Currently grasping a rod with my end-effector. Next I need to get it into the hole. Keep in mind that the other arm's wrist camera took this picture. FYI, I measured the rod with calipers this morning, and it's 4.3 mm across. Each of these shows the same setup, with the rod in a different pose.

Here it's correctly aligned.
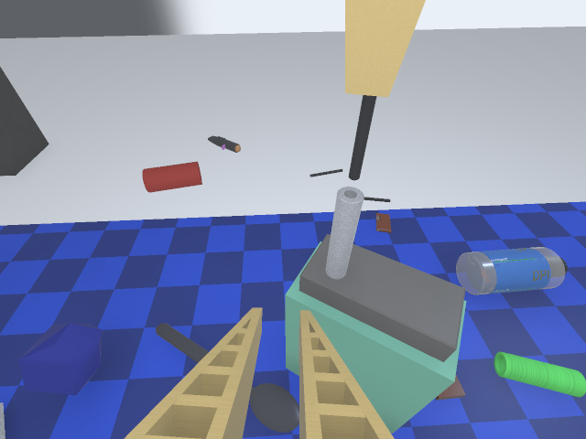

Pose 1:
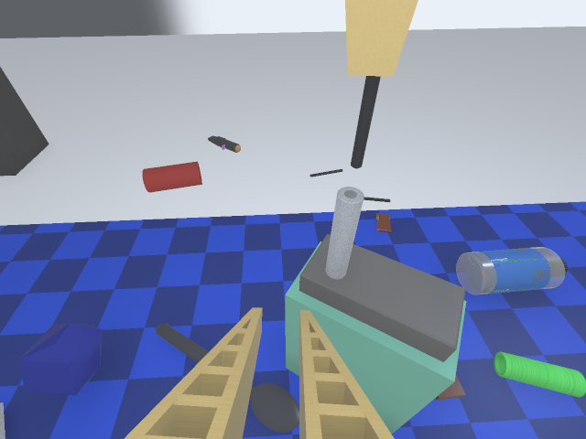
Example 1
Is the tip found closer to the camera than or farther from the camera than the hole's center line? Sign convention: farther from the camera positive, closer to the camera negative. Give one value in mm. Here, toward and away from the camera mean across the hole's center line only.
0.2
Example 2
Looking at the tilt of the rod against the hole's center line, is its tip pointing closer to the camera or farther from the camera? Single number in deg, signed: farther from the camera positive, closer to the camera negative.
0.0
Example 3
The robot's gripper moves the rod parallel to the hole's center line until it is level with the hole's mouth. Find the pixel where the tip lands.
(350, 193)
